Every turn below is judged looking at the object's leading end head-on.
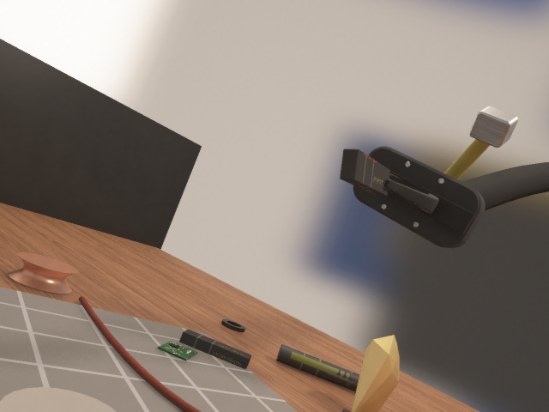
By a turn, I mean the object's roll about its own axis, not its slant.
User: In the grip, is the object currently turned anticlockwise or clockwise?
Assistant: Anticlockwise

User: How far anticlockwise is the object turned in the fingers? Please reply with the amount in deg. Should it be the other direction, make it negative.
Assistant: +23.6
